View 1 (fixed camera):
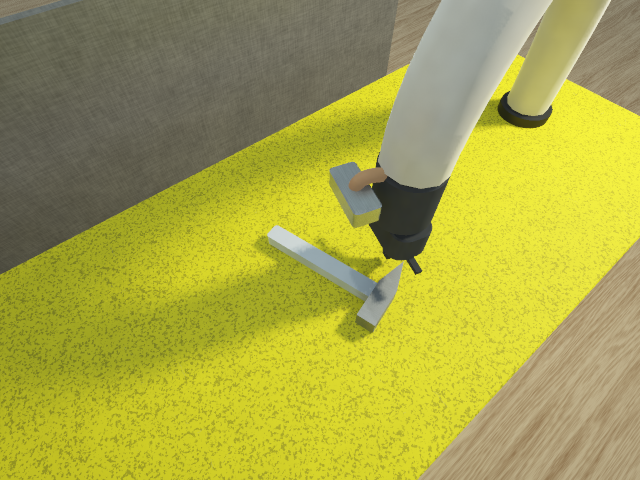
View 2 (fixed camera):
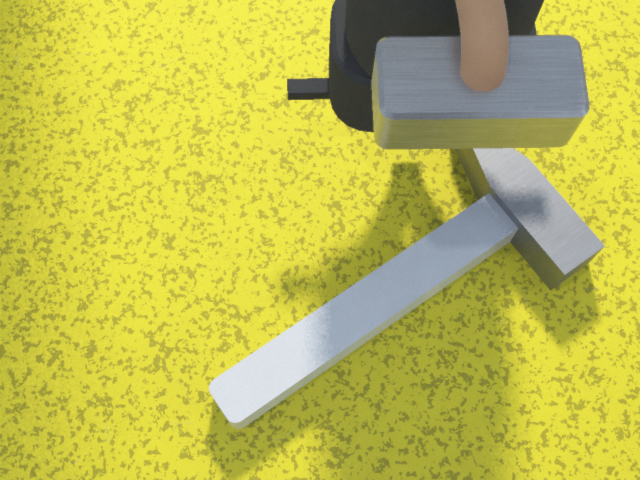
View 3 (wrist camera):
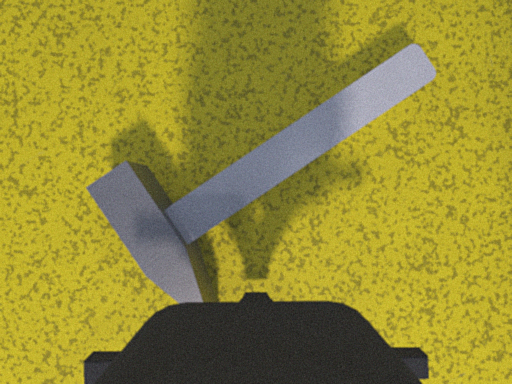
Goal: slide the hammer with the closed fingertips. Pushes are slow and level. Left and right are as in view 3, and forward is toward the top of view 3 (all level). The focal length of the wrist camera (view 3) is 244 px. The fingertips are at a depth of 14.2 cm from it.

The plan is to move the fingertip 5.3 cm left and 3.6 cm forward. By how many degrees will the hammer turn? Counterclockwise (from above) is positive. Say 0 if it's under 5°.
-26

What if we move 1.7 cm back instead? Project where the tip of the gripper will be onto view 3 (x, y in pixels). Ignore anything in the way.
(256, 328)

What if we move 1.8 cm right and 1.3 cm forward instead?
(287, 275)

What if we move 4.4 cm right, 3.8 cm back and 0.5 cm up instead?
(333, 369)

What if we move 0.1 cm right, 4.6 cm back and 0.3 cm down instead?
(257, 372)
